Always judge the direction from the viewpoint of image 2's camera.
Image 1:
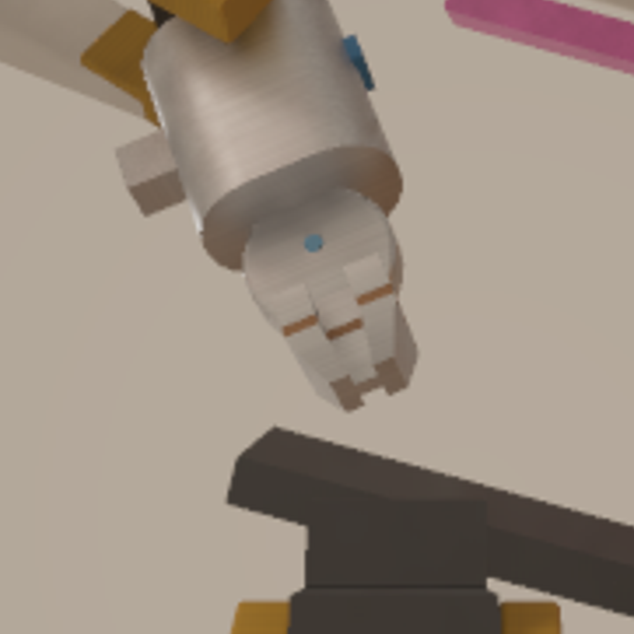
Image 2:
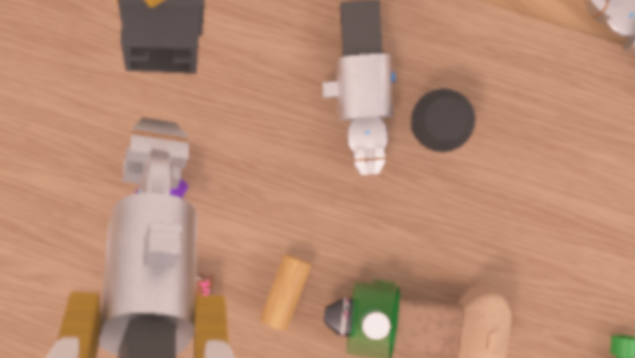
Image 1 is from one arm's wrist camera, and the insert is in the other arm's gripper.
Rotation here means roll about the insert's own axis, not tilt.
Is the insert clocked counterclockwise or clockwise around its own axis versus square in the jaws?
clockwise
